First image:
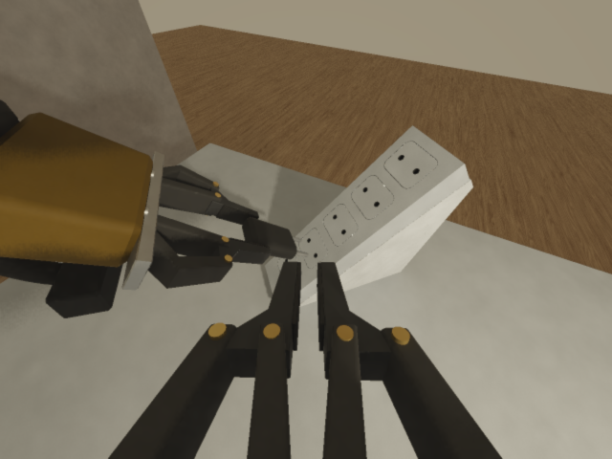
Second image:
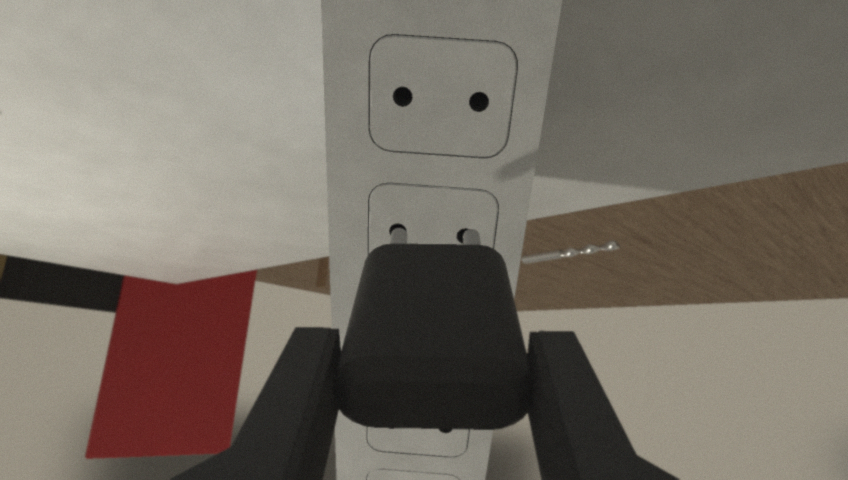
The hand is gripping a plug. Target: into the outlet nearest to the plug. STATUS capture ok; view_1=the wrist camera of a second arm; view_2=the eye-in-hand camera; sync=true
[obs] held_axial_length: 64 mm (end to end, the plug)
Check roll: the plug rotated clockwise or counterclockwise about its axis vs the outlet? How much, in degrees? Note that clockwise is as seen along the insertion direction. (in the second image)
Counterclockwise, 3°
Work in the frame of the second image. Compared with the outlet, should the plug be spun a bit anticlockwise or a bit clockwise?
clockwise
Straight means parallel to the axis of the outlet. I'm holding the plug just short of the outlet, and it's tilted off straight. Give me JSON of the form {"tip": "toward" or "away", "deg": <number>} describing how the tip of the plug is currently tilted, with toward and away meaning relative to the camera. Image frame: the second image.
{"tip": "away", "deg": 2}
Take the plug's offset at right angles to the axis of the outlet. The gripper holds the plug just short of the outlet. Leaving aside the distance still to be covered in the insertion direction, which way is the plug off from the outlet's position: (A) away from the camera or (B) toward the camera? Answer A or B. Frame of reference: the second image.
B
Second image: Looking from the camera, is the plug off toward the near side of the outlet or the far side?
Near side
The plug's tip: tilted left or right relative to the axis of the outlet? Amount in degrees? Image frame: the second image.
Left, 2°
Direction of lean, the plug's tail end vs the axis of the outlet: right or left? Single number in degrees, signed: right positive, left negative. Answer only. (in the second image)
2
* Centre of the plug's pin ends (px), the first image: x=303, y=247
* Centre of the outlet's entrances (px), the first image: x=312, y=247
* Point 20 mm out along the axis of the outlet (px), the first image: x=298, y=244
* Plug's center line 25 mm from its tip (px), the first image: x=284, y=242
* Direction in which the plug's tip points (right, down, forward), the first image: [0.70, 0.24, 0.68]
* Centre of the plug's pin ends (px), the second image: x=435, y=235
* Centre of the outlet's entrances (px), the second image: x=431, y=233
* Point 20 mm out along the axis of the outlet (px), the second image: x=428, y=269
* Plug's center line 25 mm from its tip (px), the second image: x=434, y=283
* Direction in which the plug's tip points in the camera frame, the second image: [0.02, -0.44, 0.90]
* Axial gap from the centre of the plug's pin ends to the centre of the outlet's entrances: 8.3 mm
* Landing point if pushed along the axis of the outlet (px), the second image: x=436, y=221
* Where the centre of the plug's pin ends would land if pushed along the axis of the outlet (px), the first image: x=309, y=249
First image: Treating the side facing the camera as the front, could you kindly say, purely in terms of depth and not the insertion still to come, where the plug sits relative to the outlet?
Behind it
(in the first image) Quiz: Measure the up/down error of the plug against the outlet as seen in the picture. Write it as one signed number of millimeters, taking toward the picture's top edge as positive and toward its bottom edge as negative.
-2.1 mm
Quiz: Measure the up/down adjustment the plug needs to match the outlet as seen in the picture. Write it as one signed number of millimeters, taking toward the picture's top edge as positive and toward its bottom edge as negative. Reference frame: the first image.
+2.1 mm
